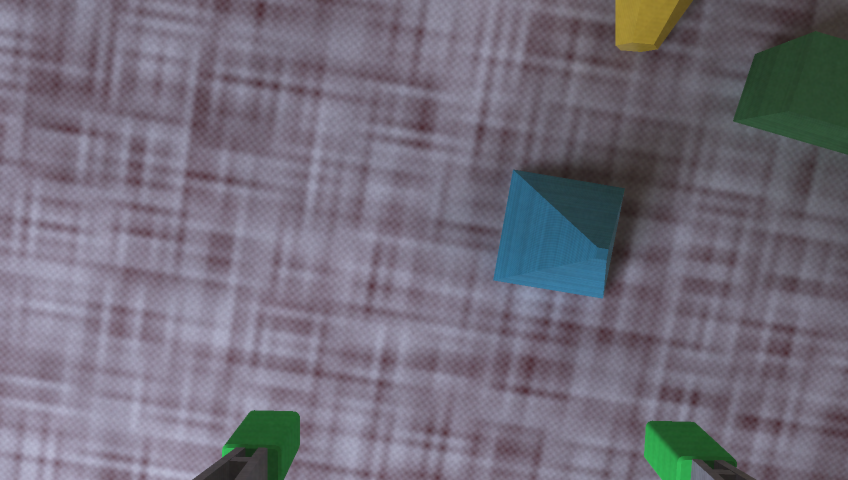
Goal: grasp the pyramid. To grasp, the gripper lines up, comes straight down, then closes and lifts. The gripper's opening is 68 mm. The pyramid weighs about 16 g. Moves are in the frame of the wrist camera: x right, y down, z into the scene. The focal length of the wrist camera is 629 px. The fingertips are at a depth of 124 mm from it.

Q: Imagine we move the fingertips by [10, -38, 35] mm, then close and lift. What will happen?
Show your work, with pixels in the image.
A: Open fingertips: [368, 237] and [636, 244]
Their height above the table: 23 mm
Way in: clear.
The fingers overlap it by 23 mm from their tips.
Width at the pads: 17 mm
Once gripped, the pads press on it about 20° from head-on.
Weight: about 16 g
Center of mass: [567, 238], 0 mm horizontally from the middle of where it's gripped
The pads can hold that.
Answer: It's held firmly, and lifts cleanly.

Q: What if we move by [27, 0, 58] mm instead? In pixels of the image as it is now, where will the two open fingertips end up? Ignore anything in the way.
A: [433, 370] and [668, 376]

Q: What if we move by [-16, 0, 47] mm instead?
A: [274, 377] and [523, 383]
